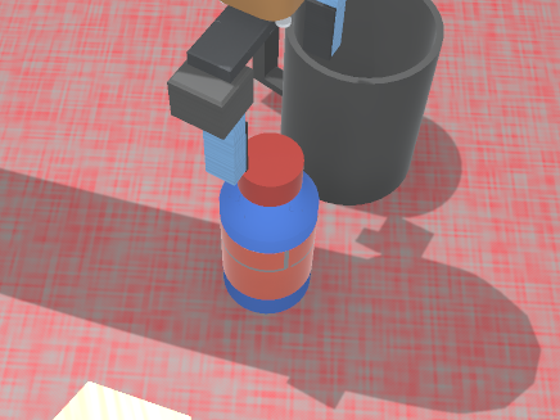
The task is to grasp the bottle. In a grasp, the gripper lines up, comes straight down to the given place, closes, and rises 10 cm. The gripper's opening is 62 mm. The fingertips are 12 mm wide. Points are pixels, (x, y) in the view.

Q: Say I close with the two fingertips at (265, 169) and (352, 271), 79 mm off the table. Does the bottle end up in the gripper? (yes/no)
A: no
